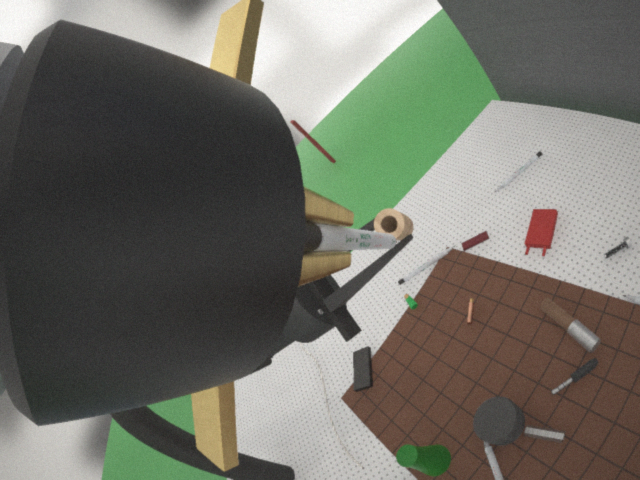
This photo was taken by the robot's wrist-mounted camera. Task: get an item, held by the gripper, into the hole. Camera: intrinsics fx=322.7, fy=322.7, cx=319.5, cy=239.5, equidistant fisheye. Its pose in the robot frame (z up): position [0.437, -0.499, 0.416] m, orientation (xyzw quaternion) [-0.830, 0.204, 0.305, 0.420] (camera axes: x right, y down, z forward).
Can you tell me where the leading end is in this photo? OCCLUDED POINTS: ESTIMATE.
[396, 241]

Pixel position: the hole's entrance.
[389, 224]

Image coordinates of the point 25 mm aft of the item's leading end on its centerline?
[386, 241]

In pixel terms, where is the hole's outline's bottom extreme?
[389, 232]

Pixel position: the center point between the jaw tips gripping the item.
[338, 238]

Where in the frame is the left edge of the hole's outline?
[380, 224]

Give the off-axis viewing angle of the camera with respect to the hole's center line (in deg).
12

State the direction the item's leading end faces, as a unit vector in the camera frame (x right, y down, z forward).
[0.45, 0.02, 0.89]

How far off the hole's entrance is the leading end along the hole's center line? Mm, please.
Unclear from nearly end-on: roughly 0 to 10 mm. A side view would settle it.

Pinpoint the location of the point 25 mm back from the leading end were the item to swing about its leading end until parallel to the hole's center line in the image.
[388, 241]

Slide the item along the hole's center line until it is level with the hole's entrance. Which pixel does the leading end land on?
[397, 241]

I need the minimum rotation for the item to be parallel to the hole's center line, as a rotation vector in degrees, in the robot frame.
[2, 1, 1]

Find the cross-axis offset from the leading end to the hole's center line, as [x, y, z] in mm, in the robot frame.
[2.5, 8.7, 8.8]

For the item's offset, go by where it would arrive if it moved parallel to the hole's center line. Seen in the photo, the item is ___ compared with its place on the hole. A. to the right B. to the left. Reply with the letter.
A

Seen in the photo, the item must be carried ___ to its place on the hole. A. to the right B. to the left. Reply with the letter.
B

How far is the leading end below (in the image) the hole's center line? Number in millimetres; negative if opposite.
11

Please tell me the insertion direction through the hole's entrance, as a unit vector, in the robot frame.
[-0.01, 0.71, -0.70]

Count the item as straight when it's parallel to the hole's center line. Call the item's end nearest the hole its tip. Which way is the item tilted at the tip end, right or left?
Right

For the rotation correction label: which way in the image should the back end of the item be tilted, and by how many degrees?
Right, 3°
